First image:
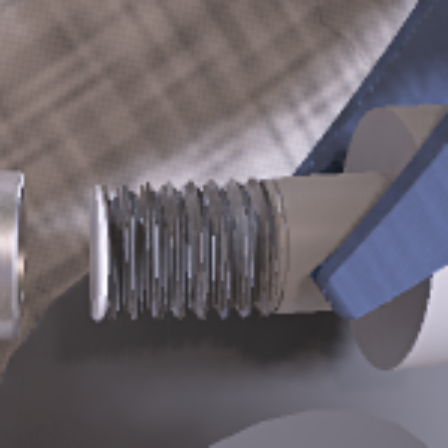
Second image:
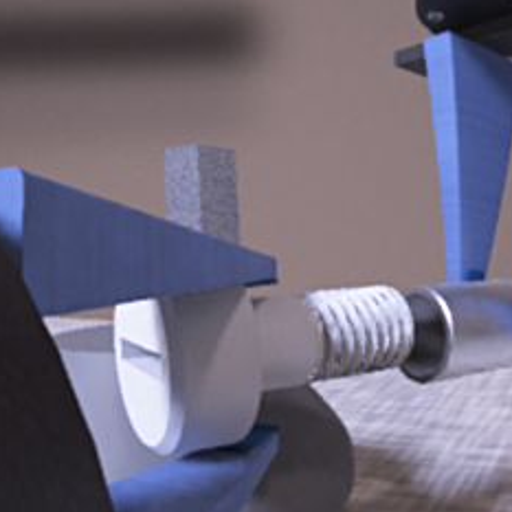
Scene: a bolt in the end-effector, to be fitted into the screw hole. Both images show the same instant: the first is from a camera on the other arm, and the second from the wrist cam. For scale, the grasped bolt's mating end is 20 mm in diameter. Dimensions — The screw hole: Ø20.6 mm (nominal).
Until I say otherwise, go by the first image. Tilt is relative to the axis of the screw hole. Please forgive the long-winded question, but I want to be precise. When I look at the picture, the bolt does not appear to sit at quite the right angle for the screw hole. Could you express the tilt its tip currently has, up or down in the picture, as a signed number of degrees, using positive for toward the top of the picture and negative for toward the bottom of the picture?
-1.6°

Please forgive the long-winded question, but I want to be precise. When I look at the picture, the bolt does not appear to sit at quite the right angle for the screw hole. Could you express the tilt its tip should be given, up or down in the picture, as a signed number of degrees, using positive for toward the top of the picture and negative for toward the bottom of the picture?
+1.6°

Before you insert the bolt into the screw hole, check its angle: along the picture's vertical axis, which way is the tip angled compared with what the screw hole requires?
Down

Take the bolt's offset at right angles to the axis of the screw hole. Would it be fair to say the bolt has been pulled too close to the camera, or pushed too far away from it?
pulled
